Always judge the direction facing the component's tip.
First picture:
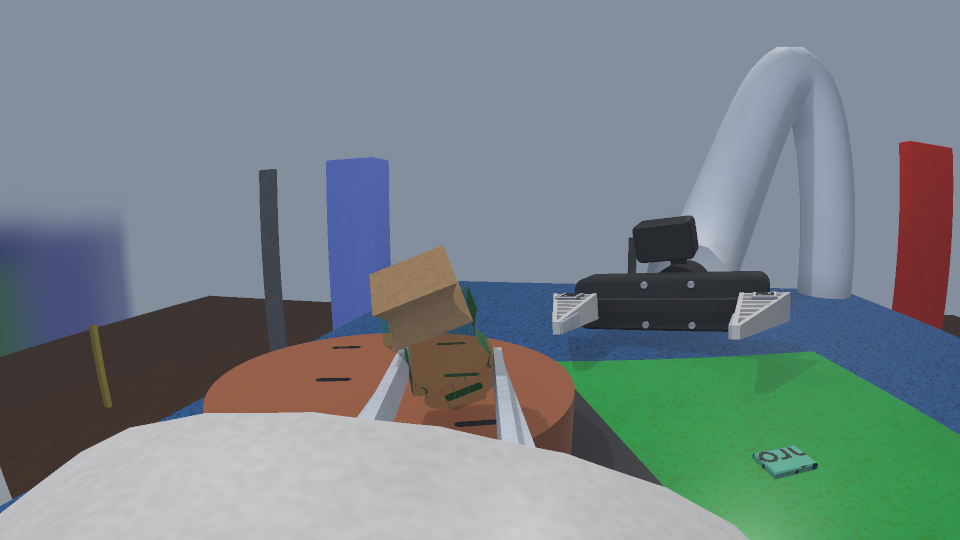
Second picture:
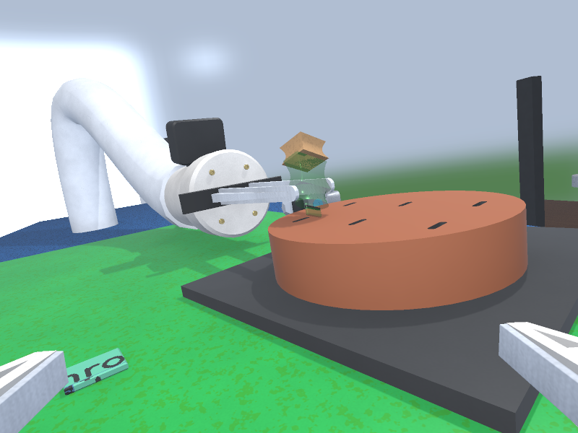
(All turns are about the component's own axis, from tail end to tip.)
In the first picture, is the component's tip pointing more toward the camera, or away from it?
Away
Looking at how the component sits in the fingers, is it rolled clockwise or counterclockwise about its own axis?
Clockwise
